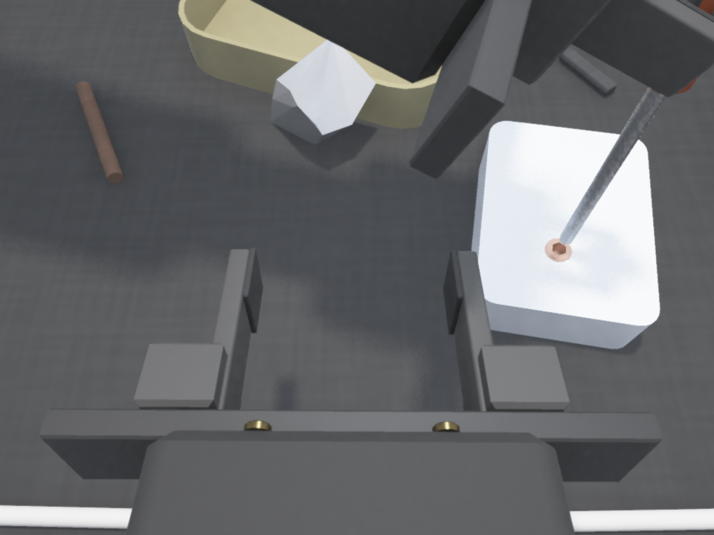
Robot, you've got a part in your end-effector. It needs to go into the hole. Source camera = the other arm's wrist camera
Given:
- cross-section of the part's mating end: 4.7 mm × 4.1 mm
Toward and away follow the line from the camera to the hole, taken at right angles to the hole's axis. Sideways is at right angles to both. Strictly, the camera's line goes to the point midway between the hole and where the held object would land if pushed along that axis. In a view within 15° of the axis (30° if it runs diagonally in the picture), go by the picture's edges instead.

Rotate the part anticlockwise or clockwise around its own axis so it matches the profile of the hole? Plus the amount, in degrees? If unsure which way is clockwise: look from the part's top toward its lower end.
Anticlockwise, 7.2 degrees
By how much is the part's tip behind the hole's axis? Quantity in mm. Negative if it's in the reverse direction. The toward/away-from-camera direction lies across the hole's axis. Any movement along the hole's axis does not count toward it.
0.3
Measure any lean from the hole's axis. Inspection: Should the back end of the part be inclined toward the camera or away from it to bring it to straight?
The back end should be inclined 1.7° toward the camera.
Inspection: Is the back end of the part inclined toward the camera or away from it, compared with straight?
The back end is inclined 1.7° away from the camera.
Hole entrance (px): (559, 248)
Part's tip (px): (565, 240)
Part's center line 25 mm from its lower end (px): (591, 197)
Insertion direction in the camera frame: [0.02, 0.46, 0.89]
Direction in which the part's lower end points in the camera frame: [0.00, 0.49, 0.87]
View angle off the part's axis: 37.4 degrees
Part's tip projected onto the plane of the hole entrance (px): (560, 248)
